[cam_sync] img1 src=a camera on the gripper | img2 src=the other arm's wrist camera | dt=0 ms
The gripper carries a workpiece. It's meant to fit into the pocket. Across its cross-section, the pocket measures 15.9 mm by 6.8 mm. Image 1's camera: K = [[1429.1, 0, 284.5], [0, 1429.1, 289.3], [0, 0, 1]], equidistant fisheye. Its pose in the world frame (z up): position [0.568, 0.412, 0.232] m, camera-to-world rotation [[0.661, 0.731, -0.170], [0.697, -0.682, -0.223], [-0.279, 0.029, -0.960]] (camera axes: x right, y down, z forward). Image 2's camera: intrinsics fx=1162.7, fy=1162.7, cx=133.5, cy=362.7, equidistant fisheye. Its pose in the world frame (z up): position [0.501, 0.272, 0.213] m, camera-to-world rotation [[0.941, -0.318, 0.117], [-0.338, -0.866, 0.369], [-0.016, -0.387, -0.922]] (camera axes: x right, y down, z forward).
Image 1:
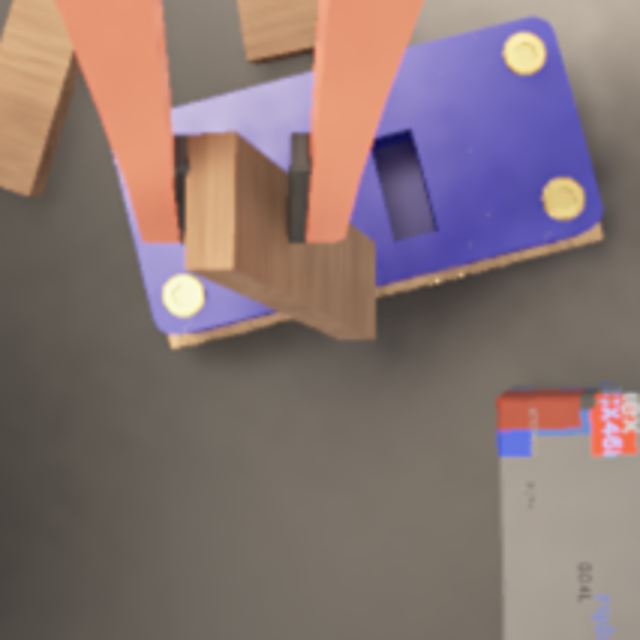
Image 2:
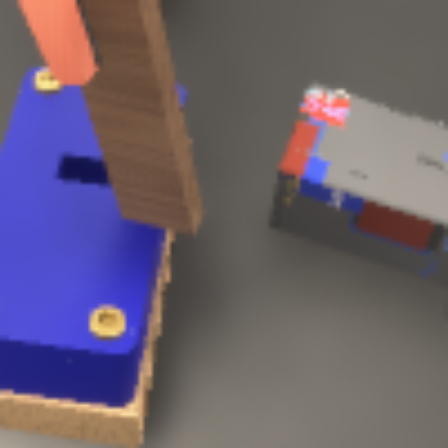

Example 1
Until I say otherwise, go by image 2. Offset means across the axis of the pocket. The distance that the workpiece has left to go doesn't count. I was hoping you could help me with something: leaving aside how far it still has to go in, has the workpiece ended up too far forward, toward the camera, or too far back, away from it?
forward
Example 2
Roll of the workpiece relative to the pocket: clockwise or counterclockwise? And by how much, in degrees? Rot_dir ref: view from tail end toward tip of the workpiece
13.5 degrees clockwise
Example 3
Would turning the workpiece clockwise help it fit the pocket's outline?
No.
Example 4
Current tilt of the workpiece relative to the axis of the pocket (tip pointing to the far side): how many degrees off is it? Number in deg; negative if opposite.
7.1
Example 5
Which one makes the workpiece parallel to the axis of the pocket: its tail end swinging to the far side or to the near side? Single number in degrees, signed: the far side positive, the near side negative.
7.1
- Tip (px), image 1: [358, 291]
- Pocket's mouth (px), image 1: [403, 184]
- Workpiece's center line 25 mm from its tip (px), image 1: [316, 265]
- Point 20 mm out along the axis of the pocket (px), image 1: [401, 171]
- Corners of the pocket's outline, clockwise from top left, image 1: [367, 139], [411, 128], [438, 230], [394, 241]
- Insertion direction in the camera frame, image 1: [0.09, 0.02, 1.00]
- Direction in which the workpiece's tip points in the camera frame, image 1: [0.27, 0.14, 0.95]
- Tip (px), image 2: [162, 215]
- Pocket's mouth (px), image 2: [98, 171]
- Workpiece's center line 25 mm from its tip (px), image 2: [140, 133]
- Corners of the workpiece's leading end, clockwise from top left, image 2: [132, 195], [203, 213], [193, 236], [122, 218]
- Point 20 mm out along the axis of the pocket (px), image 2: [98, 95]
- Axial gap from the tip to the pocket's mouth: 1.5 mm
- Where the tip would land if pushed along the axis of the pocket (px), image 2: [162, 220]
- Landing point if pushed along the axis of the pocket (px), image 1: [358, 291]
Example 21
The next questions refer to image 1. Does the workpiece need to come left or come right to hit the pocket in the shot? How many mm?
Right, 6.6 mm
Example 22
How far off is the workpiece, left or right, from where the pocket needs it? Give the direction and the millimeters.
6.6 mm left
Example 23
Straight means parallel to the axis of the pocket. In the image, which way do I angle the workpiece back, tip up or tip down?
Tip up
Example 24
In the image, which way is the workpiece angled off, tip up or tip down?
Tip down
